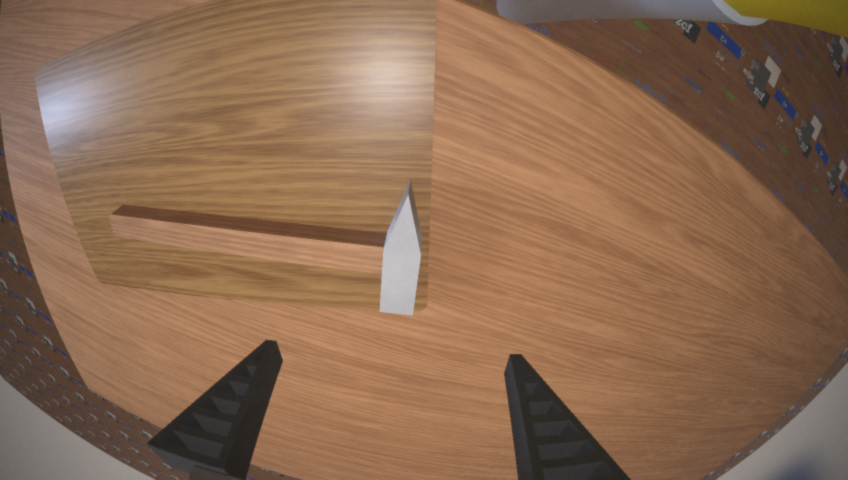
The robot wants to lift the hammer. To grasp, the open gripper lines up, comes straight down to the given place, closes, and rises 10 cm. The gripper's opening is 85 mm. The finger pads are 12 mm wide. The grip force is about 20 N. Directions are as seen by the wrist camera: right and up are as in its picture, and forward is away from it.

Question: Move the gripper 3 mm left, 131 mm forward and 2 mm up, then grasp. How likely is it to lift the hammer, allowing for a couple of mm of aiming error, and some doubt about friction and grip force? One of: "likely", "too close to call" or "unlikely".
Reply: likely
